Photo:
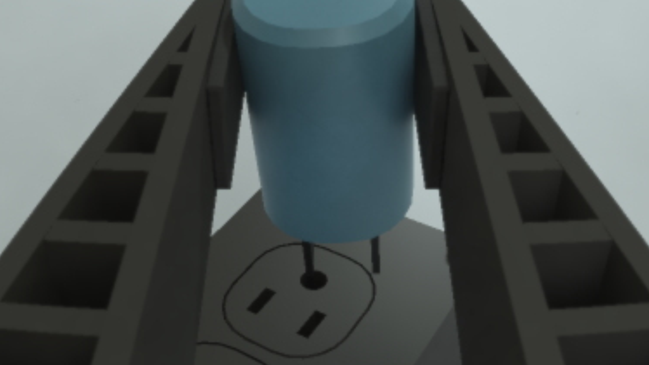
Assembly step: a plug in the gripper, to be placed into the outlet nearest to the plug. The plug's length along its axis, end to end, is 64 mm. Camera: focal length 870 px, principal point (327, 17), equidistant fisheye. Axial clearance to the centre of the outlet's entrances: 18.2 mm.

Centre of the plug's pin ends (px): (342, 243)
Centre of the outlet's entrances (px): (299, 297)
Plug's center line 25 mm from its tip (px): (335, 156)
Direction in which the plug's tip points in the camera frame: [0.06, 0.80, 0.60]
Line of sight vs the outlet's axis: 42°
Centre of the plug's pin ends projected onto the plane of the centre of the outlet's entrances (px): (343, 303)

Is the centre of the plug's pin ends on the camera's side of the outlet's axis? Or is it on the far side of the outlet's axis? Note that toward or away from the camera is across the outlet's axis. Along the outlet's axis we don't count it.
Camera's side

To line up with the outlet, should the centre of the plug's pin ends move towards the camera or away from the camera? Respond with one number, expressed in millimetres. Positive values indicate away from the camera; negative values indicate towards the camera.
2.1

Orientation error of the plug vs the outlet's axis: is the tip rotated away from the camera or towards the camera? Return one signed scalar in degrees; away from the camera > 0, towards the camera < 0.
7

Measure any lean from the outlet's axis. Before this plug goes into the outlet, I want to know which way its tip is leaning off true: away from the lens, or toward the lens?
Away from the lens

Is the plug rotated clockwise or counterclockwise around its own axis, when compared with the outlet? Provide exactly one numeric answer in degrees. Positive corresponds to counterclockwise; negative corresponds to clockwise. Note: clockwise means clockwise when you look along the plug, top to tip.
31

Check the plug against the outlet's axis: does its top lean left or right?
Left

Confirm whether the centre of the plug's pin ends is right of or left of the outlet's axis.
Right

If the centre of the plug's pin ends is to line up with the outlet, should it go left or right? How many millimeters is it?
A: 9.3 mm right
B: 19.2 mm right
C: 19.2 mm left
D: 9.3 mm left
D
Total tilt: 7°
